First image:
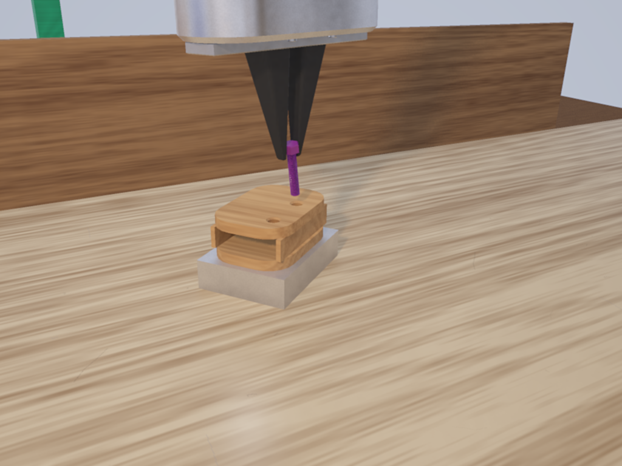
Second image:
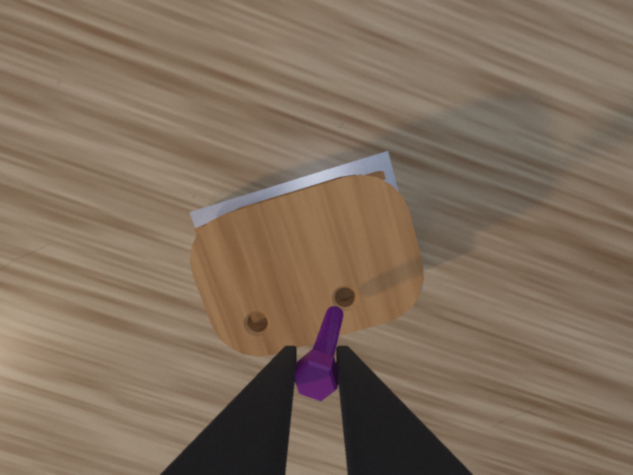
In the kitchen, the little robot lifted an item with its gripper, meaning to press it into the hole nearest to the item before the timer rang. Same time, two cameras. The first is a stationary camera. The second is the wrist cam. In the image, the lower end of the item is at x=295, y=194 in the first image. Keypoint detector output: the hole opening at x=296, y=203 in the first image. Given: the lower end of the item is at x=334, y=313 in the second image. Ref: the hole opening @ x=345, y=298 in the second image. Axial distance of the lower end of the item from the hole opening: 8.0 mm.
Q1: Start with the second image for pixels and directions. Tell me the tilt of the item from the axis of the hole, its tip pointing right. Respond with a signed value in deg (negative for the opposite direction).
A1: 11
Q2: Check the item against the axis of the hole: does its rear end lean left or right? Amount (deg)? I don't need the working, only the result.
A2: left, 11 degrees
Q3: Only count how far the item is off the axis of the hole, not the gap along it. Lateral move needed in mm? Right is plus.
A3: 4 mm
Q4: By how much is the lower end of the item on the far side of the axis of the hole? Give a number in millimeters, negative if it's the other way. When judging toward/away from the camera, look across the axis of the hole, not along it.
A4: 2
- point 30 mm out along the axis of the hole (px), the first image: x=297, y=158
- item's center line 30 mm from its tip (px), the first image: x=291, y=151
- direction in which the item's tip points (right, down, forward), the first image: [0.07, 0.84, 0.54]
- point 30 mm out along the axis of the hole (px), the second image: x=355, y=339
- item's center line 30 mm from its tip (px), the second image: x=318, y=368
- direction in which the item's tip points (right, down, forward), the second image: [0.18, -0.23, 0.96]
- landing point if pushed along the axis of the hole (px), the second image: x=333, y=304
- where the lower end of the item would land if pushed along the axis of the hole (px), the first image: x=295, y=205
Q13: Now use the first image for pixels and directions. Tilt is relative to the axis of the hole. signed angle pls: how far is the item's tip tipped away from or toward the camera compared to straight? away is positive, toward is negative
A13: +10°
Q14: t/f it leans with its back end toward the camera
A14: true
